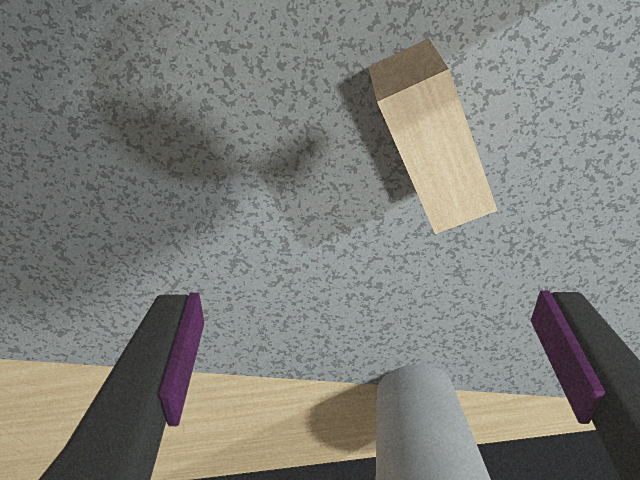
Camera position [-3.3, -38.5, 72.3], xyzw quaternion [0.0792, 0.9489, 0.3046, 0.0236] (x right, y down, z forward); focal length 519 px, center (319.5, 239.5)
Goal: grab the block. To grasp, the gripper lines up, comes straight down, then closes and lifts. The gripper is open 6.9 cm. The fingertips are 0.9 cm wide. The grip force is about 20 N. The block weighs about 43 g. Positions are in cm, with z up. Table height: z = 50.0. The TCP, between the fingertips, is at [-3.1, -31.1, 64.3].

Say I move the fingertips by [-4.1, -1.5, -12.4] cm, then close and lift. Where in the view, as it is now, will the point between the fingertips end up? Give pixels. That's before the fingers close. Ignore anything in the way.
[446, 40]

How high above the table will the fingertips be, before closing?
2.0 cm

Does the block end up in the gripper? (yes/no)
no
